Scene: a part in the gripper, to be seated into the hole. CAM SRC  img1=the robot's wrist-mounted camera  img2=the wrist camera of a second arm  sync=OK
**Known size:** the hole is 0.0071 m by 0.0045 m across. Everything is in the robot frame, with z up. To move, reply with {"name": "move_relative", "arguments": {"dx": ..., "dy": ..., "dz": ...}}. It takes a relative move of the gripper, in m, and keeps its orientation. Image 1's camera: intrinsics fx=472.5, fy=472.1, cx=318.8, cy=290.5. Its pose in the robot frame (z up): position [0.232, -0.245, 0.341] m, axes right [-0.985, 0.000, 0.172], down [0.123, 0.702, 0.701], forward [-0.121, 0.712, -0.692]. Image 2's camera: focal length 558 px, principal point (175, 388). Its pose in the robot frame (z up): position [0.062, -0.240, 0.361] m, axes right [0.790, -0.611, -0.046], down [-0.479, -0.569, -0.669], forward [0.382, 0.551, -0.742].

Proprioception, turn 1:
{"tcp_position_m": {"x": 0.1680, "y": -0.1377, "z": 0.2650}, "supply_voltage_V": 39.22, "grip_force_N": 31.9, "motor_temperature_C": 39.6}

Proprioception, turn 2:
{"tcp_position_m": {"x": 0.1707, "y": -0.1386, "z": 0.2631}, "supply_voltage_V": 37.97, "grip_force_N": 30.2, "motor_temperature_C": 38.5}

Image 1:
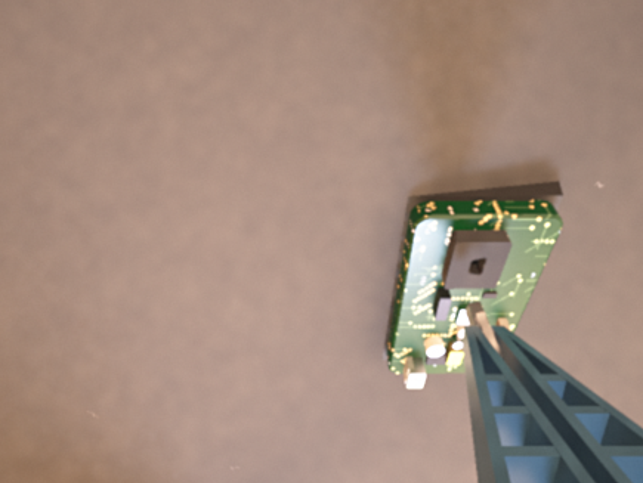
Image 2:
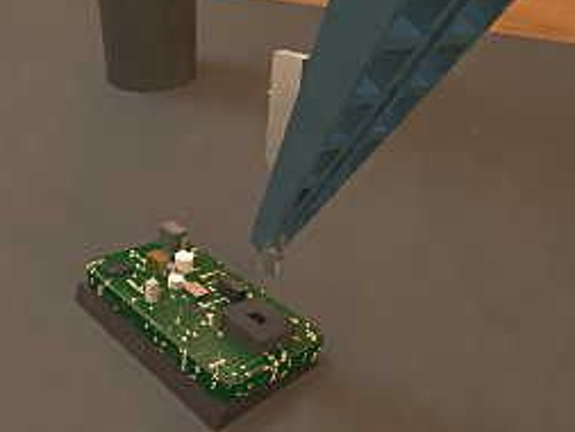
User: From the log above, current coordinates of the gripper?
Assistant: {"x": 0.1707, "y": -0.1386, "z": 0.2631}
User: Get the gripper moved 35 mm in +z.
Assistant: {"name": "move_relative", "arguments": {"dx": 0.0000, "dy": 0.0000, "dz": 0.0350}}
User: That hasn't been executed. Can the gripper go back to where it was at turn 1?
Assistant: {"name": "move_relative", "arguments": {"dx": -0.0027, "dy": 0.0009, "dz": 0.0019}}
